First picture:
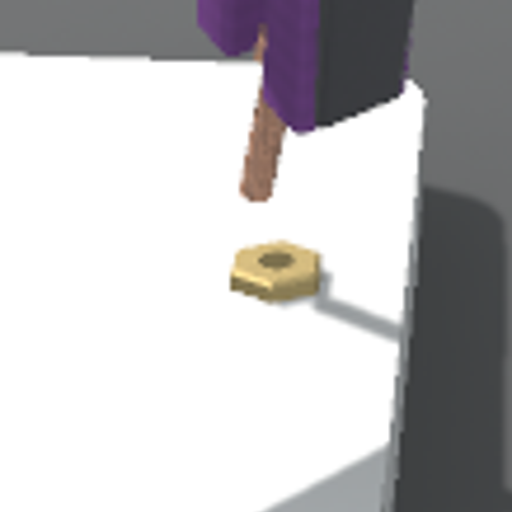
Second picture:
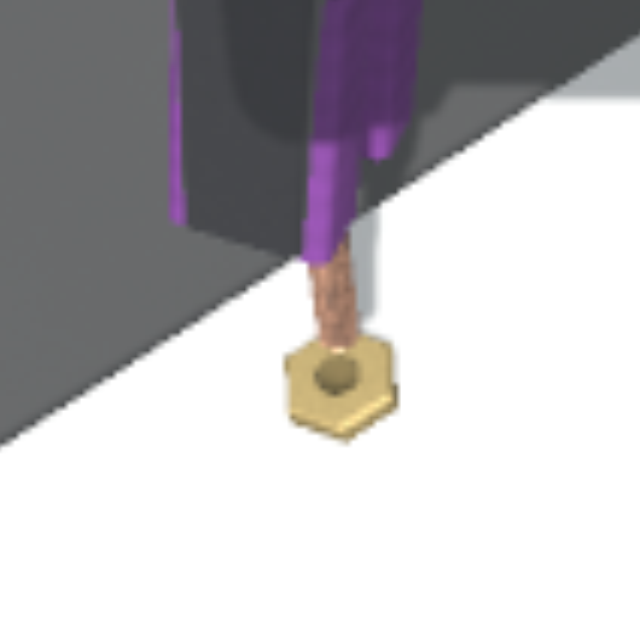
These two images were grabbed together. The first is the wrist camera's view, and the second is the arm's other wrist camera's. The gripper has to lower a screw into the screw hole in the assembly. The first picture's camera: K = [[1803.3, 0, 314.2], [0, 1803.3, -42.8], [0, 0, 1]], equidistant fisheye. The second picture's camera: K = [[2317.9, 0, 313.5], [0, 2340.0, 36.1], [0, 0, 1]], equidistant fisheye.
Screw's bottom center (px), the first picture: (255, 192)
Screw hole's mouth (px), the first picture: (276, 260)
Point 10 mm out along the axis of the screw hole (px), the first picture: (275, 158)
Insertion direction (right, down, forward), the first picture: [0.00, 0.95, 0.31]
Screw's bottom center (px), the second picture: (339, 336)
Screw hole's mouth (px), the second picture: (337, 374)
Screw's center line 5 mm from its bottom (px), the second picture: (332, 280)
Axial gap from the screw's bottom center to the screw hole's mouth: 7.0 mm
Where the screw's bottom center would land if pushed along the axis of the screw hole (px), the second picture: (358, 386)
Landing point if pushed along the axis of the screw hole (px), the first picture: (256, 263)
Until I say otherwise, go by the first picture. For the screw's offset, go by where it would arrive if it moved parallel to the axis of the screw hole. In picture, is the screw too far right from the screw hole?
No
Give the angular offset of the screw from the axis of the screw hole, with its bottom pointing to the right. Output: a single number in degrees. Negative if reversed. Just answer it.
-9.8
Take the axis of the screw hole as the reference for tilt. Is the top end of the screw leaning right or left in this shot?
Right.
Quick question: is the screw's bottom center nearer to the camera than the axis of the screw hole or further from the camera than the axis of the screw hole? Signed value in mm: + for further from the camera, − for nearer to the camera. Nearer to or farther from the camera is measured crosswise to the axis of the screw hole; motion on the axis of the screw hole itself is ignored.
-0.5
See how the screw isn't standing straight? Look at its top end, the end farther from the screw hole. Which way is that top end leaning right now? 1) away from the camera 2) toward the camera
2
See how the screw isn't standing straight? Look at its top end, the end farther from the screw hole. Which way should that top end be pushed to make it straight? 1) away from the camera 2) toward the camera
1
